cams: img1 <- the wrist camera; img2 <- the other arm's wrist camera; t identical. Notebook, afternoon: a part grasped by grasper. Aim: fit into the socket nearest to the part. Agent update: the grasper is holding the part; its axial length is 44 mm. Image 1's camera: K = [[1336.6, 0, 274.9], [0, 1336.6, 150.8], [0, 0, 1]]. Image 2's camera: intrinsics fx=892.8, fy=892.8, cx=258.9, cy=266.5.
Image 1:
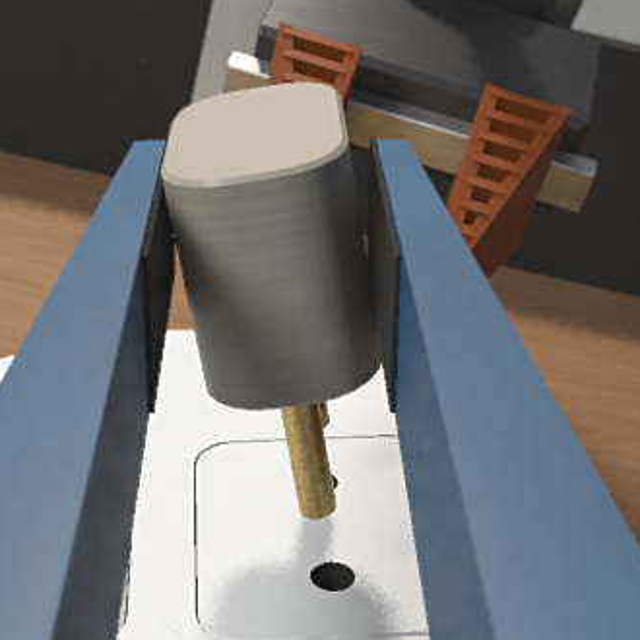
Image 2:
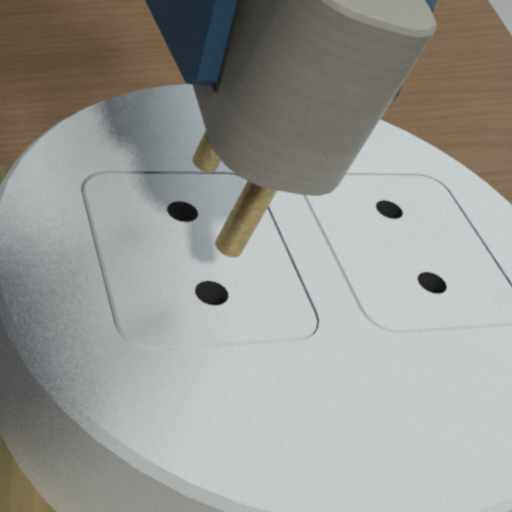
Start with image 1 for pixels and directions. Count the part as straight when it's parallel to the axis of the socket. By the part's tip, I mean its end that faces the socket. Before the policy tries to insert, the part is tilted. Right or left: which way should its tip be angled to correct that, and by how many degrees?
Left, 9 degrees
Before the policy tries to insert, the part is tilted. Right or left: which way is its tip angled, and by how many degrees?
Right, 9 degrees
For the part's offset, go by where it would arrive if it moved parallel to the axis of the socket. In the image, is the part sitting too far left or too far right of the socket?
Left
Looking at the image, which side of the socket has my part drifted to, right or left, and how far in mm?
Left, 1.1 mm
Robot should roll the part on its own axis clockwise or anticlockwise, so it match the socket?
anticlockwise
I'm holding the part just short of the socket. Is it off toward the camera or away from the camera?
It's off toward the camera.
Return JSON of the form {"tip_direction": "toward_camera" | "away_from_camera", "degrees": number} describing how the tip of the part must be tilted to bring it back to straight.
{"tip_direction": "away_from_camera", "degrees": 2}
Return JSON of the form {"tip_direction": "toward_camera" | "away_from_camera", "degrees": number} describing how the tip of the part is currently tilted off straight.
{"tip_direction": "toward_camera", "degrees": 2}
